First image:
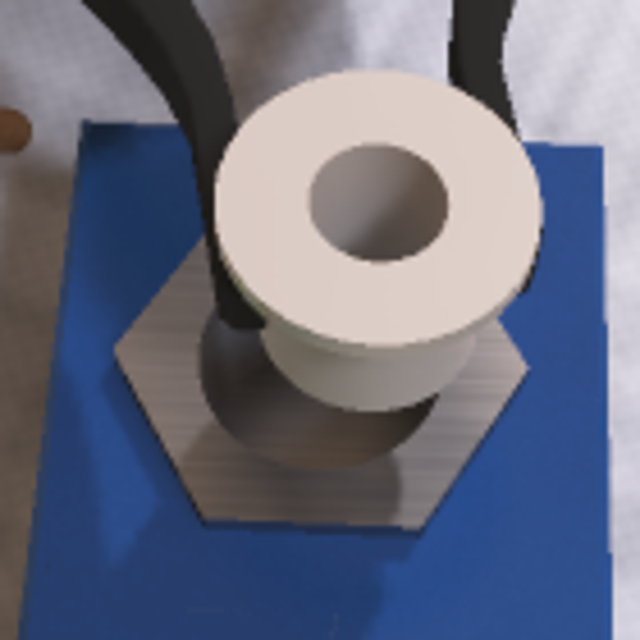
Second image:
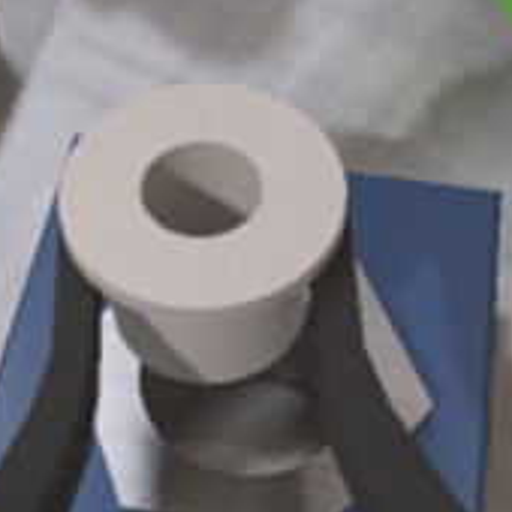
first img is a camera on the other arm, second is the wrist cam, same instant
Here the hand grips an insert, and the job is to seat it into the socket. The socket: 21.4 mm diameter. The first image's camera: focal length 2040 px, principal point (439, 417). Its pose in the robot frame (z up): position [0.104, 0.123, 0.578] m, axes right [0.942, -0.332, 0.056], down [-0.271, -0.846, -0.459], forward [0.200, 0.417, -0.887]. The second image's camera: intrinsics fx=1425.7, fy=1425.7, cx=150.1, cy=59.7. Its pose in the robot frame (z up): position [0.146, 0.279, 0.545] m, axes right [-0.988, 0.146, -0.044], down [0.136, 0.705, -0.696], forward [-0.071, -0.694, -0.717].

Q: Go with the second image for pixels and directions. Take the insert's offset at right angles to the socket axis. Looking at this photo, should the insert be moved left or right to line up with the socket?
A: It should be moved right.

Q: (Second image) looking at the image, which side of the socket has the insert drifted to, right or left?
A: left

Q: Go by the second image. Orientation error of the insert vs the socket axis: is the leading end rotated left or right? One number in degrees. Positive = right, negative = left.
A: 1

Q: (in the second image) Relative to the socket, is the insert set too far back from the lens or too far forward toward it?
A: Too far back from the lens, 2 mm.

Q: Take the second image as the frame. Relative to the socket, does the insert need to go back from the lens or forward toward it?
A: Forward toward the lens, 2 mm.

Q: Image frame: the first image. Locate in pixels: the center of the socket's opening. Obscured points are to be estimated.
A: (321, 358)

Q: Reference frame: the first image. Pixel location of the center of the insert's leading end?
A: (369, 313)

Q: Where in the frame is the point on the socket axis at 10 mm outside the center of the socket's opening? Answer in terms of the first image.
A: (322, 300)

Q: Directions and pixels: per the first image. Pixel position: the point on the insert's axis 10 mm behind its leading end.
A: (374, 247)

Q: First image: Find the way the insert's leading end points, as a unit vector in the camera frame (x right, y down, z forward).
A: [-0.08, 0.46, 0.88]

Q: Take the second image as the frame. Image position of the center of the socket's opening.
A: (246, 375)

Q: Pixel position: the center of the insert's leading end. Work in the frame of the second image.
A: (208, 298)

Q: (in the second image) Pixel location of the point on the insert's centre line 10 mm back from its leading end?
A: (204, 233)

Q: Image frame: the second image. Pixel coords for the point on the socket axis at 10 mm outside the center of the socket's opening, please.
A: (247, 317)

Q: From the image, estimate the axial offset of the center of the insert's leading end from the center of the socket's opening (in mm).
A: 10

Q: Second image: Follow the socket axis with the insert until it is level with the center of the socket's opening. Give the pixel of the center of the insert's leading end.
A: (209, 358)

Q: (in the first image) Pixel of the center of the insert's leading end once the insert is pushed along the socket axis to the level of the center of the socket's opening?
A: (366, 373)
